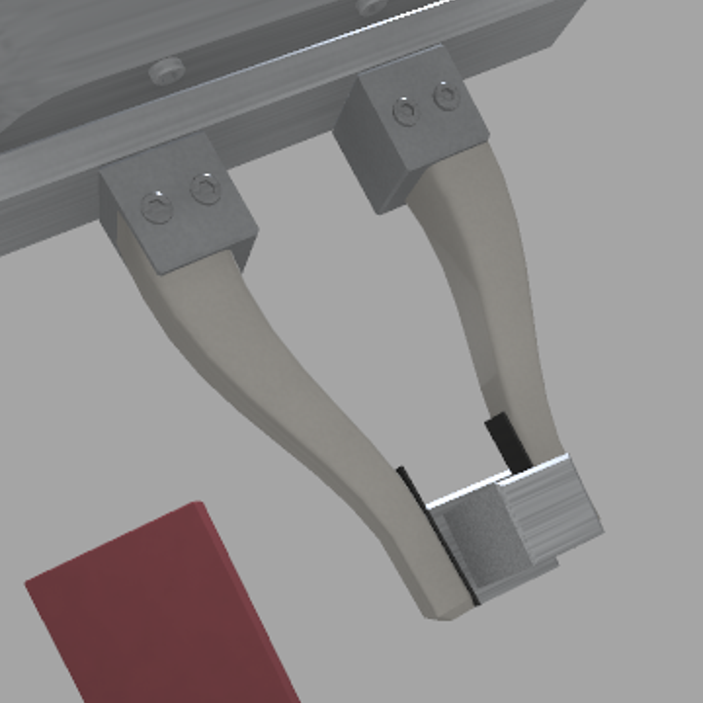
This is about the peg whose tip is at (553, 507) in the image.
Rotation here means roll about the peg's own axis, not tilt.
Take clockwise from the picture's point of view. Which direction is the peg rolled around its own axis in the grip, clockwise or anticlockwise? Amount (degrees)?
Clockwise, 5.6 deg
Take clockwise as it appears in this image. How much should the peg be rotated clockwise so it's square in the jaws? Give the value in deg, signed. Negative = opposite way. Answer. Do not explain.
-5.6
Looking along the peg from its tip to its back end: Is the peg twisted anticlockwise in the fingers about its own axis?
No
